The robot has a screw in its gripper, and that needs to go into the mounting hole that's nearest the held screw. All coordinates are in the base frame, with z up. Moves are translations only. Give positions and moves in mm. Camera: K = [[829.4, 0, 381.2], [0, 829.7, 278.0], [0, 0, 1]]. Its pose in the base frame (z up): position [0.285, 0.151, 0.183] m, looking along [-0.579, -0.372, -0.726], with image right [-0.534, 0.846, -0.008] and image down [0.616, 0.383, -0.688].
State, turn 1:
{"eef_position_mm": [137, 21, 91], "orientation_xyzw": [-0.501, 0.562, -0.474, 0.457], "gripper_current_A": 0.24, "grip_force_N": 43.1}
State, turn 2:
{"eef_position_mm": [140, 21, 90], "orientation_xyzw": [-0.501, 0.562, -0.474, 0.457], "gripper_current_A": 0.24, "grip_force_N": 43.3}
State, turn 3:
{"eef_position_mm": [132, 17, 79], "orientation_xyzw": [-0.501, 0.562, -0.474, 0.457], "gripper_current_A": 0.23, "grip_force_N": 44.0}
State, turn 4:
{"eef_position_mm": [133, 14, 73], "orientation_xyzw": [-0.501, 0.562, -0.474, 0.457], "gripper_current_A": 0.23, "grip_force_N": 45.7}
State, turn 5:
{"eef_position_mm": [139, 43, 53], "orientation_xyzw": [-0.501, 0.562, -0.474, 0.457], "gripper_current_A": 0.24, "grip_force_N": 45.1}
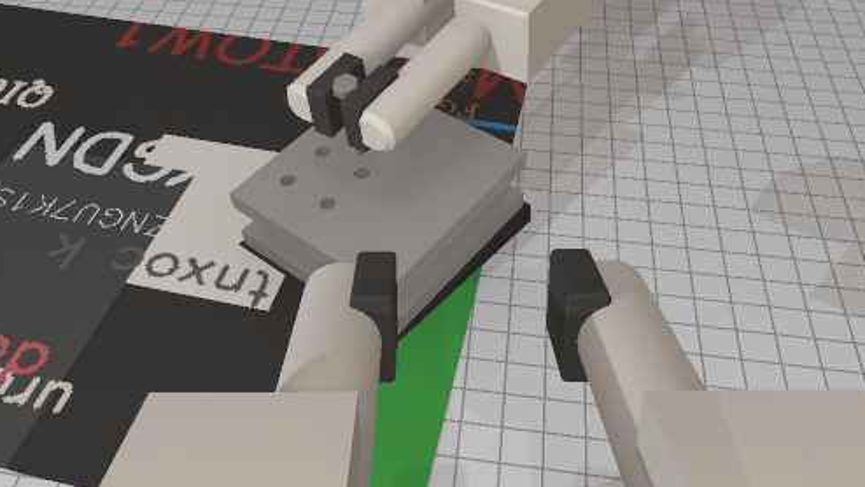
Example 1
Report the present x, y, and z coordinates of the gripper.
[139, 43, 53]

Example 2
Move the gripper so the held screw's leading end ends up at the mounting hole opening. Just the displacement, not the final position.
[-2, 0, -9]

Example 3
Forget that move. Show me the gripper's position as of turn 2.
[140, 21, 90]

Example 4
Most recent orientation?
[-0.501, 0.562, -0.474, 0.457]
